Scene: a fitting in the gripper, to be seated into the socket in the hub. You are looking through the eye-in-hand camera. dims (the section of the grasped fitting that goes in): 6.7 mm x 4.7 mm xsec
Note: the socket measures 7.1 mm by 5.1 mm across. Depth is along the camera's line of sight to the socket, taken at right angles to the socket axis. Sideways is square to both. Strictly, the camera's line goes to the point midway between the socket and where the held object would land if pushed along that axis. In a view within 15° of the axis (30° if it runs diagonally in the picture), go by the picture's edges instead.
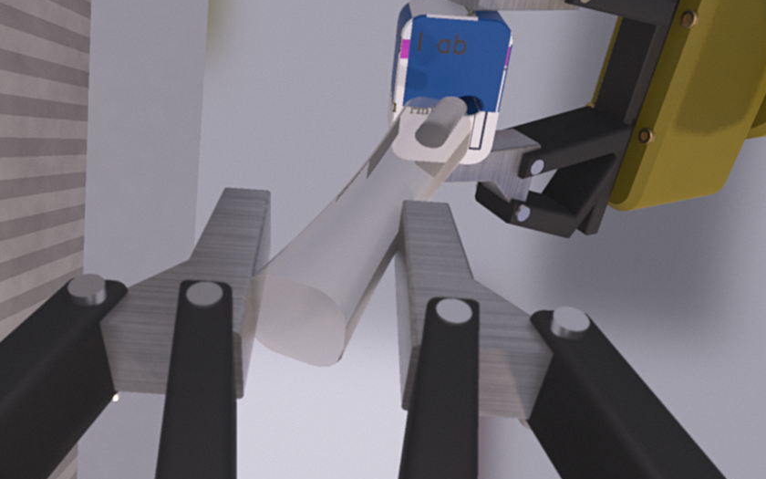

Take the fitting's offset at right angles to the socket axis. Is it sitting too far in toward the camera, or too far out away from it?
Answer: Too far in toward the camera

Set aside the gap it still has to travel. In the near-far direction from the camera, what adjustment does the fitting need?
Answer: Move it farther from the camera.

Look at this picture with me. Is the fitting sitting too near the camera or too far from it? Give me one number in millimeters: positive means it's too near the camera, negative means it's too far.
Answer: +4 mm

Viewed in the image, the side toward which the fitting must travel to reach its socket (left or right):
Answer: Right

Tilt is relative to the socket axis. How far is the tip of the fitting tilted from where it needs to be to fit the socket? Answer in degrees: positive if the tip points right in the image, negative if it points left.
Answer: +21°

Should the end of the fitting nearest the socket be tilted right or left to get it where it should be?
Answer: left

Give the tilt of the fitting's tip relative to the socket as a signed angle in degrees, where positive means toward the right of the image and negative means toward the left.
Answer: +21°
